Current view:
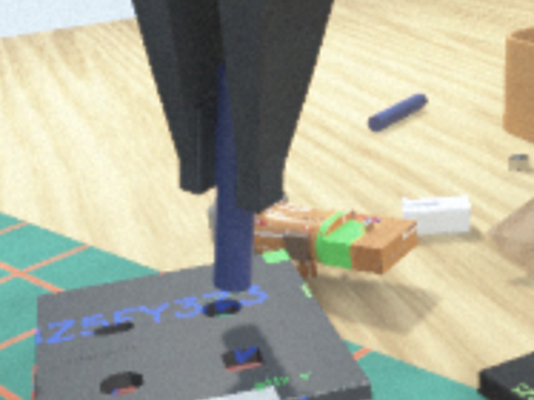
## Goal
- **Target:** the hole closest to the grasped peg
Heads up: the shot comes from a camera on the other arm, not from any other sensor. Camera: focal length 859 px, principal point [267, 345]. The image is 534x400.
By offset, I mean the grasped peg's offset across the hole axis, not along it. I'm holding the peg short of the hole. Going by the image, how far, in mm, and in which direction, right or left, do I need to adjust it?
3.7 mm, left
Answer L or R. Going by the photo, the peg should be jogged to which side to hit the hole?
L
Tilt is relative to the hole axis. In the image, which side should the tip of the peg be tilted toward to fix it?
Right
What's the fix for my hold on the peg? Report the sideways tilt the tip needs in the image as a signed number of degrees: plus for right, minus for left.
8°
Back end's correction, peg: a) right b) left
b
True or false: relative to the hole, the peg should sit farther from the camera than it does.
True
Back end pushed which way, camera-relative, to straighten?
Away from the camera.
